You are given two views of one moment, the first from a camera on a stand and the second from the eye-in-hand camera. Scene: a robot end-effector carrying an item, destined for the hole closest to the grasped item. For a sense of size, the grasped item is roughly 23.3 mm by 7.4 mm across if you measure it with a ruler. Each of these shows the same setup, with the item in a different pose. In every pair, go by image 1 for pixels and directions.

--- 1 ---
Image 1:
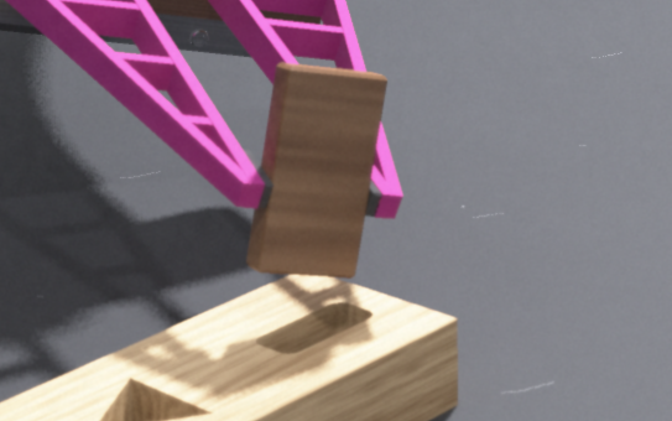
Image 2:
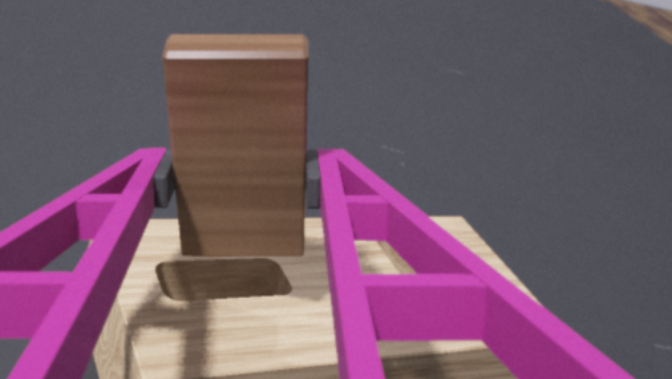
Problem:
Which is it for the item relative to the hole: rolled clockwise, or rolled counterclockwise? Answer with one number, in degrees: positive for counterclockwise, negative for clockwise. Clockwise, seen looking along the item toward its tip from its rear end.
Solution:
-22
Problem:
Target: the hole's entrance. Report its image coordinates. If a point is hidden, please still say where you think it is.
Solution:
(315, 327)
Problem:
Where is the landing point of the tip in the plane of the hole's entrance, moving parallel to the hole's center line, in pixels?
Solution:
(302, 321)

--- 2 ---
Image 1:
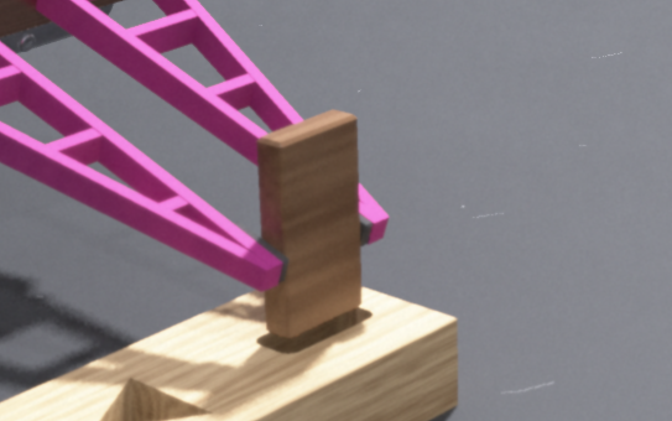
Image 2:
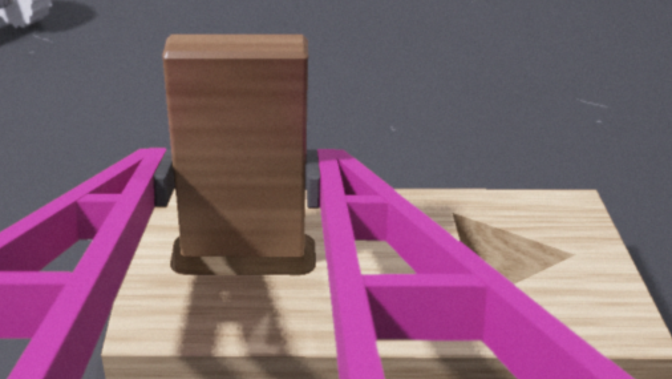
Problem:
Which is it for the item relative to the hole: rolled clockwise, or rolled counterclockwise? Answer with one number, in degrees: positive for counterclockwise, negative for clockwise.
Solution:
0
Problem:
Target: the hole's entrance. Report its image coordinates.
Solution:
(315, 327)
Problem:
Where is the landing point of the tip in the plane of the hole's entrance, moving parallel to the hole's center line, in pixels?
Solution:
(315, 327)

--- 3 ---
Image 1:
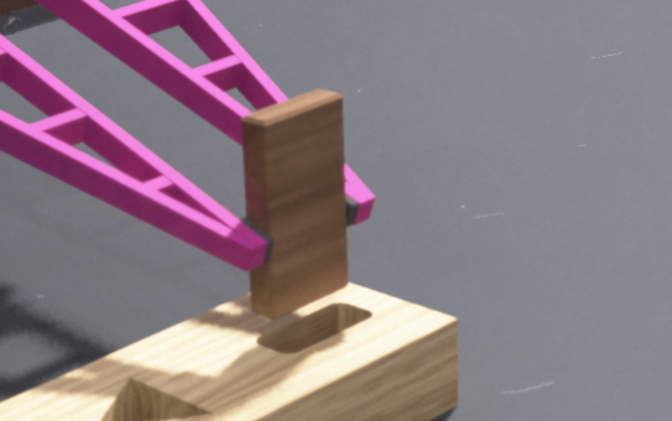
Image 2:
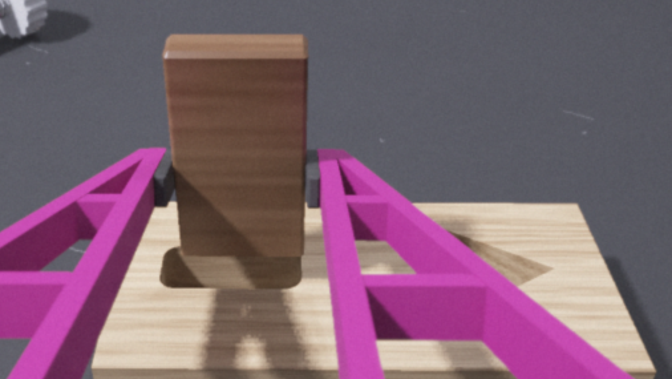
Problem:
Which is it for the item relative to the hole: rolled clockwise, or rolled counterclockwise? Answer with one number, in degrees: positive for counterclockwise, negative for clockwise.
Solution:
0
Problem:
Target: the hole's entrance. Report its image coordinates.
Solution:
(315, 327)
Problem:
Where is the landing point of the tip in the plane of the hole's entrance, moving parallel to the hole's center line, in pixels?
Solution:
(301, 329)

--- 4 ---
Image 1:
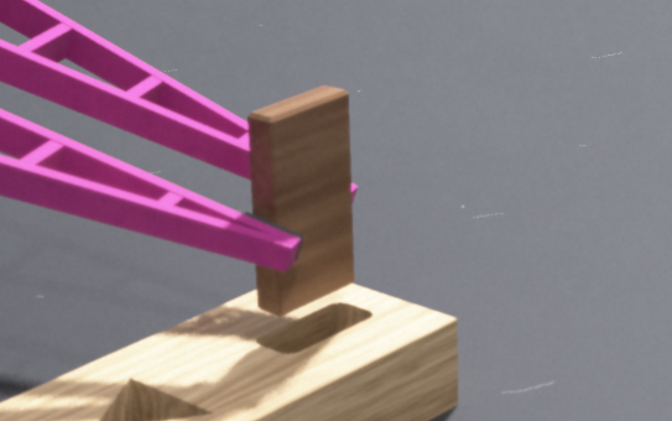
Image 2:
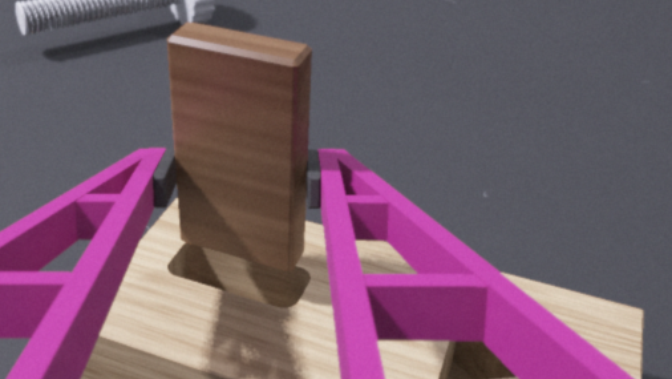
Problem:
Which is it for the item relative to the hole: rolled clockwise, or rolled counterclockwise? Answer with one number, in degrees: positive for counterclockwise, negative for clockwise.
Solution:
0
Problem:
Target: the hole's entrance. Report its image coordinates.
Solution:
(315, 327)
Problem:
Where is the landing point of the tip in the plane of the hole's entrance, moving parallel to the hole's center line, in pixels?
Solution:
(307, 328)

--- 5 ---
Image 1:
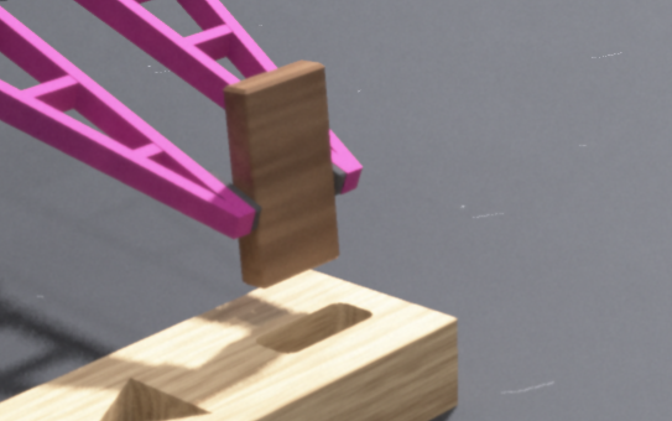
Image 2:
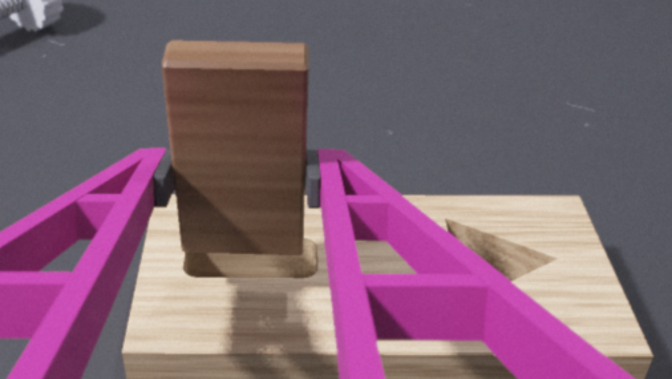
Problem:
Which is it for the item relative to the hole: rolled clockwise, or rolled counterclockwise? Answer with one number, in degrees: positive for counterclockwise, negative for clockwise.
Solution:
-1
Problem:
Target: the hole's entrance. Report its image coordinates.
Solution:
(315, 327)
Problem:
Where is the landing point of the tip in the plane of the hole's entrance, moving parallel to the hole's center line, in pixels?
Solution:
(293, 317)
